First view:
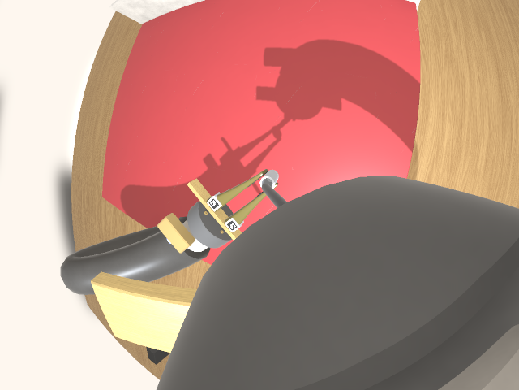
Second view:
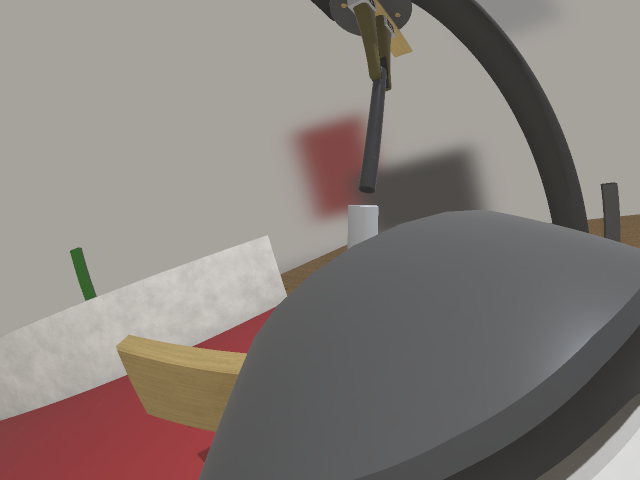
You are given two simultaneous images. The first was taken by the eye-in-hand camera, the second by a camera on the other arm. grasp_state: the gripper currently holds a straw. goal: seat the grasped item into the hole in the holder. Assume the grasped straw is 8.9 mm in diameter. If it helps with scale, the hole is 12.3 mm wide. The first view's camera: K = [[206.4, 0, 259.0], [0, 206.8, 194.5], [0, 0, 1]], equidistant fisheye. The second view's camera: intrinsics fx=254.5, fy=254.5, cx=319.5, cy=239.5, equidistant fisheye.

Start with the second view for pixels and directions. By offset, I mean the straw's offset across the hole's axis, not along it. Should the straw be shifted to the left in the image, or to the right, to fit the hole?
It should be shifted to the left.
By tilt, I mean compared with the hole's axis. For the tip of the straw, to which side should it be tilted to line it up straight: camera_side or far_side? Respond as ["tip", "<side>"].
["tip", "far_side"]
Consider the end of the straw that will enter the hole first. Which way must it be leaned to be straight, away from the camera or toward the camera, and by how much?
Away from the camera, 21°
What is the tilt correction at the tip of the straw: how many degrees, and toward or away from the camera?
21° away from the camera
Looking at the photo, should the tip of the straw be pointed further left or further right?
It should be pointed further right.
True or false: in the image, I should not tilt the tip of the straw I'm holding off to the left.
True
